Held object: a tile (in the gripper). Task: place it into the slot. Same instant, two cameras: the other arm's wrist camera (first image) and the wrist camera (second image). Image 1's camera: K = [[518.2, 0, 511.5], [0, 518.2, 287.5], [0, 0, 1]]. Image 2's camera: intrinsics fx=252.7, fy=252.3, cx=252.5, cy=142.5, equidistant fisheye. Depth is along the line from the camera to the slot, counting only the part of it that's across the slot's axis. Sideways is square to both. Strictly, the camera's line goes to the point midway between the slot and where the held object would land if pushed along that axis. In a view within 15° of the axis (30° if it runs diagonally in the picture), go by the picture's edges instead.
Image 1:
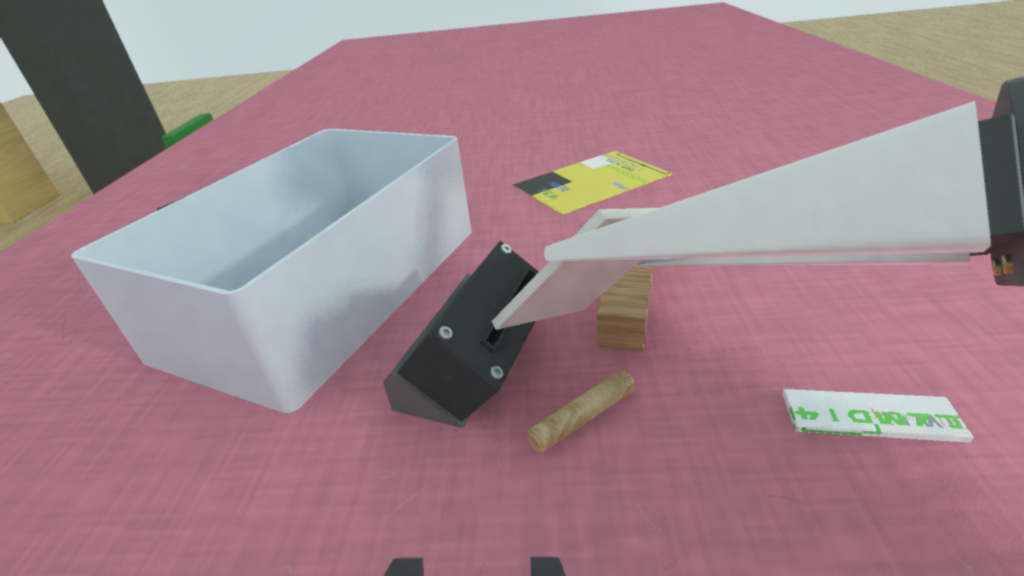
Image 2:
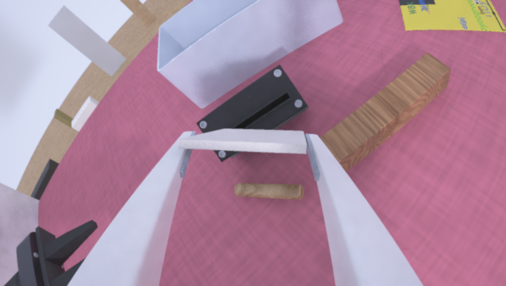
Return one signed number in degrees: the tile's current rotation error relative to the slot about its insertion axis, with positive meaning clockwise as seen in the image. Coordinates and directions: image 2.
35
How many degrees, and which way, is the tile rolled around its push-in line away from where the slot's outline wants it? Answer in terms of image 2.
35° clockwise.
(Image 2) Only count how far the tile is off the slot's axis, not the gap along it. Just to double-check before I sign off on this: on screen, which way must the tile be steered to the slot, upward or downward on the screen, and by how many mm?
Upward, 12 mm
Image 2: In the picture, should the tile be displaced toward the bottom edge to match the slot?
No
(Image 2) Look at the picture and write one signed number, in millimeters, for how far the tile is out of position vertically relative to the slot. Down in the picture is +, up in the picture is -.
+12 mm
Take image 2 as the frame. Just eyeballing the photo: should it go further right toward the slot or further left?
It should go further left.
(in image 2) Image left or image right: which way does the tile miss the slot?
Image right
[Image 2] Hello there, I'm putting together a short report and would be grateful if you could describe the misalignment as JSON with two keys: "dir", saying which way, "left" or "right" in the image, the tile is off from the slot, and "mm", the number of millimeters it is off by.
{"dir": "right", "mm": 6}
